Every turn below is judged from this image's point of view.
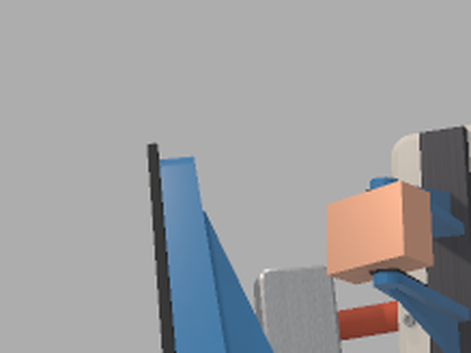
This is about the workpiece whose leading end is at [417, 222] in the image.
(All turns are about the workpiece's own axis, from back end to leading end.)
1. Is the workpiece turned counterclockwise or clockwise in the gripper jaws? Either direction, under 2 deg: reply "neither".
clockwise
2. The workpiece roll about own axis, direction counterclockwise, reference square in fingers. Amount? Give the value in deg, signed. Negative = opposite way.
-4
